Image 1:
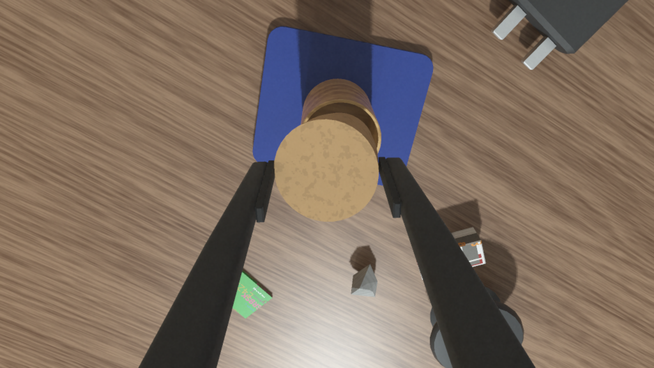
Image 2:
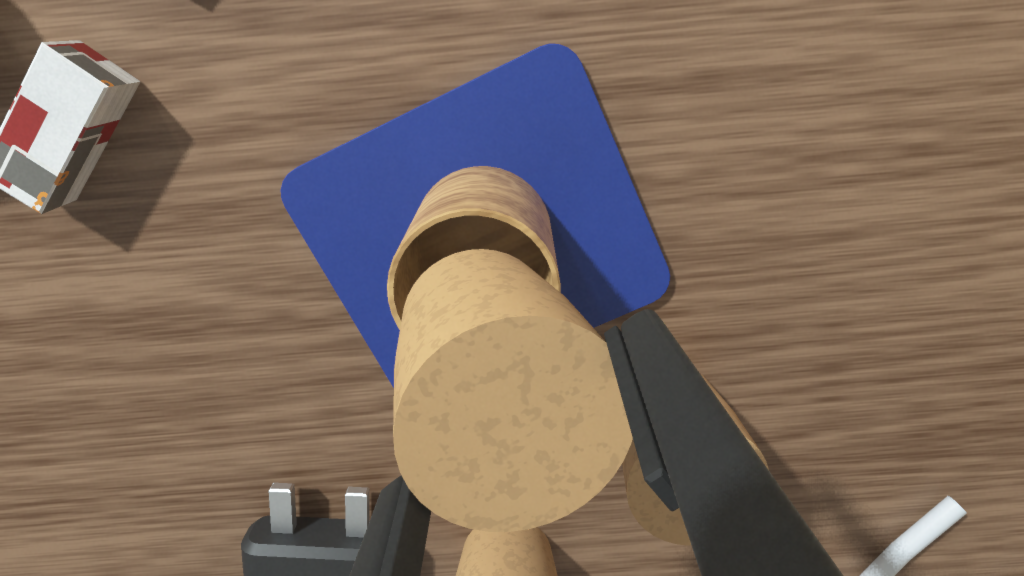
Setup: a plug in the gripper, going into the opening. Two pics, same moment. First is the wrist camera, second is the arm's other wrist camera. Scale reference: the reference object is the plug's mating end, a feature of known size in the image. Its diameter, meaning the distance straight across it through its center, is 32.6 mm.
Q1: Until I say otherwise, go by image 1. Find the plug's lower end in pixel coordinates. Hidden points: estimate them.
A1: (339,147)
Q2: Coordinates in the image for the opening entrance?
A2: (340,140)
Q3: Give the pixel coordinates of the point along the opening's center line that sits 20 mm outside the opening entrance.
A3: (342,156)
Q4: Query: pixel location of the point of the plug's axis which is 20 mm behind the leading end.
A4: (333,158)
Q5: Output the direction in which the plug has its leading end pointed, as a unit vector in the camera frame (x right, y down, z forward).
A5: [0.14, -0.28, 0.95]
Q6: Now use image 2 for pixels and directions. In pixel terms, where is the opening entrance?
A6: (473,293)
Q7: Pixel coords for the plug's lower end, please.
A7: (477,319)
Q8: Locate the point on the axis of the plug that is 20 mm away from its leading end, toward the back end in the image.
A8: (495,368)
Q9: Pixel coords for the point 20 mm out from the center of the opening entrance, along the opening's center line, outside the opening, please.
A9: (467,333)
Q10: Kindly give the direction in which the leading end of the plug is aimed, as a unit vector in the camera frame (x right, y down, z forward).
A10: [-0.20, -0.35, 0.92]
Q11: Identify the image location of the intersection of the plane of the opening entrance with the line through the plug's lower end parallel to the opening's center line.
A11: (480,295)
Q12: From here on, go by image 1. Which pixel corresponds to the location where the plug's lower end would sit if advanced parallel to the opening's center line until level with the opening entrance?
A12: (338,137)
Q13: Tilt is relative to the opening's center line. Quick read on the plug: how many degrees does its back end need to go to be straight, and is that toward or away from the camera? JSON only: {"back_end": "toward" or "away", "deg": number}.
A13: {"back_end": "away", "deg": 8}
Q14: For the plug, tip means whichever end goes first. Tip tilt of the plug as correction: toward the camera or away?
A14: As correction, the tip should be tilted 8° toward the camera.
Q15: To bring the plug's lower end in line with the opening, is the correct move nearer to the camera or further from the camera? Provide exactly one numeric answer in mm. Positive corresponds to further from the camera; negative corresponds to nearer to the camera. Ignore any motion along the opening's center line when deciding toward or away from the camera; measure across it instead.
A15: +1
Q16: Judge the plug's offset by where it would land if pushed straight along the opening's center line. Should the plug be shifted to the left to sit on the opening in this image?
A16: No
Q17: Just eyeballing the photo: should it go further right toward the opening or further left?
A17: It should go further right.
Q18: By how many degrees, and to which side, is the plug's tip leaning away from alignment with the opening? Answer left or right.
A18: 8 degrees, right
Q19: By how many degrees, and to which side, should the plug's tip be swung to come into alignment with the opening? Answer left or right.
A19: 8 degrees, left
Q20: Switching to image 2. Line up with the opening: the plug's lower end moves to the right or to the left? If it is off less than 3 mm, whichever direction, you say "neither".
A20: neither
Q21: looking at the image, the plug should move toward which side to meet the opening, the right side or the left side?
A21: the left side
